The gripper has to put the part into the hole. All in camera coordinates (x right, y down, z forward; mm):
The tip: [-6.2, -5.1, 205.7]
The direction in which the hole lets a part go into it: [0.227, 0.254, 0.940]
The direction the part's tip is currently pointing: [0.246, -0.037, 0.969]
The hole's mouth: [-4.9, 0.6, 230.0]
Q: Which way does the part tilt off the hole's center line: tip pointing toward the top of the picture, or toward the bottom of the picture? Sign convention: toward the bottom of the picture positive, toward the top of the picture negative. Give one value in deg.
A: -16.8

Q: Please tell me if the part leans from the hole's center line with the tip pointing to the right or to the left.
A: Right

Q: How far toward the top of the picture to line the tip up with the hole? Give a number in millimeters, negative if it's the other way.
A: 0.8

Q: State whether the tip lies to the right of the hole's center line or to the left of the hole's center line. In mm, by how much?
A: 4.4 mm right
